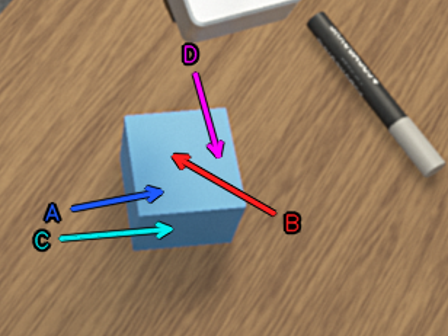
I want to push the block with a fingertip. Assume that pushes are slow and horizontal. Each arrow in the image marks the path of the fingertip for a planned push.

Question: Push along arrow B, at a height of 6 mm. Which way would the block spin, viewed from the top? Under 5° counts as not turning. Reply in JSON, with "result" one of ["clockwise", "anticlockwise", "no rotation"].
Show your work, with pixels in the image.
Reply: The push goes from (273, 213) to (174, 156).
In the image, it goes mostly left.
The center of mass is at (178, 180). Projected to the push's height, it's at (175, 194).
The push's line passes above the center of mass.
Pushing left, above the center of mass, turns it counterclockwise.
Answer: {"result": "anticlockwise"}
